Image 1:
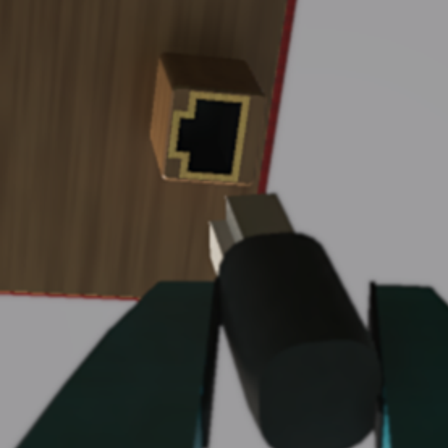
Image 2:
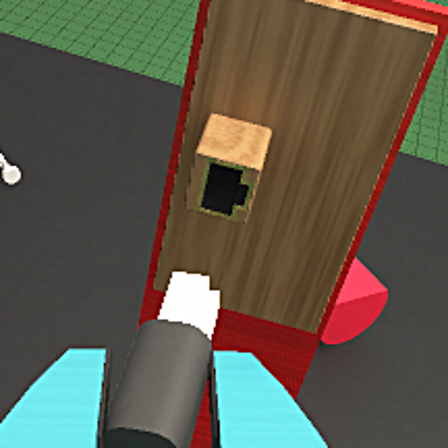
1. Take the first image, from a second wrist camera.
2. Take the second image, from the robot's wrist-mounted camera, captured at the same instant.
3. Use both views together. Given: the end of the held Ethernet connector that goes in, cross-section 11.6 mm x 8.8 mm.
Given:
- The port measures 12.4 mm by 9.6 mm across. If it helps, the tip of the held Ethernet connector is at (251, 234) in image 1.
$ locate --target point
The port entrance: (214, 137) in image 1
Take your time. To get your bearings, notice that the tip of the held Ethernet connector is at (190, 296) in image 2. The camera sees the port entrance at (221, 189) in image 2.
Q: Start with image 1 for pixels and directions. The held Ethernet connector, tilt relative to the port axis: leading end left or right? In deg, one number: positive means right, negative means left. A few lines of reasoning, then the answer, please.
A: Leading end at (251, 234)
30 mm back along its center line: (299, 348)
If it were straight, that would be at (299, 348)
The difference has a component of 0.0 px right
At about 9.08 px/mm, that's 0.0 / 9.08 = 0.0 mm
Its rear end leans asin(0.0 / 30) = 0° that way
Answer: 0

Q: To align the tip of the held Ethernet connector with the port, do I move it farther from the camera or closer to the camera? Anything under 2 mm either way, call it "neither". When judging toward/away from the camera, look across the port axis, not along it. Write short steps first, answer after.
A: Image 1: leading end at (251, 234), port at (214, 137)
Image 2: leading end at (190, 296), port at (221, 189)
Let g be the gap along the axis, d the offset away from image 1's camera, and s the offset to the right in image 1
s ≈ -0.4 mm
In image 1 it looks 13.5 mm out along the axis: 0.38 g + 0.93 d = 13.5
In image 2 it looks 21.1 mm out along the axis: 0.55 g - 0.71 d + 0.44 s = 21.1
Solving: g = 37.6 mm, d = -0.8 mm
Answer: neither

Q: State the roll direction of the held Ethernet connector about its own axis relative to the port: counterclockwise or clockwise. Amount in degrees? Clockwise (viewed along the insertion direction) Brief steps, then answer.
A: Across its leading end, its midline runs from (218, 237) to (284, 231)
Matched to the port, that would run from (218, 232) to (284, 236)
So it's rolled about 9° counterclockwise
Answer: Counterclockwise, 9°
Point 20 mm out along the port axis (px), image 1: (234, 186)
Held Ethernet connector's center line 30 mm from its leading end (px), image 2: (155, 409)
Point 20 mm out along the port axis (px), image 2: (204, 241)
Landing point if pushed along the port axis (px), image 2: (223, 192)
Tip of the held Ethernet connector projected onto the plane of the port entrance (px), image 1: (210, 134)

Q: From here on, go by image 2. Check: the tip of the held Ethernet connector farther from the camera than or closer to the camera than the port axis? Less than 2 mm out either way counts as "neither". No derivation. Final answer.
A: neither

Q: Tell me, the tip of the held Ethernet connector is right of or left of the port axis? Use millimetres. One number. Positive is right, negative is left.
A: 0.8

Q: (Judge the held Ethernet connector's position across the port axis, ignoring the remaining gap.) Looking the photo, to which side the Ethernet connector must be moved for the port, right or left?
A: Left

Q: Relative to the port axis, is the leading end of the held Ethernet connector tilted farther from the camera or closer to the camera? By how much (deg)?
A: 0°
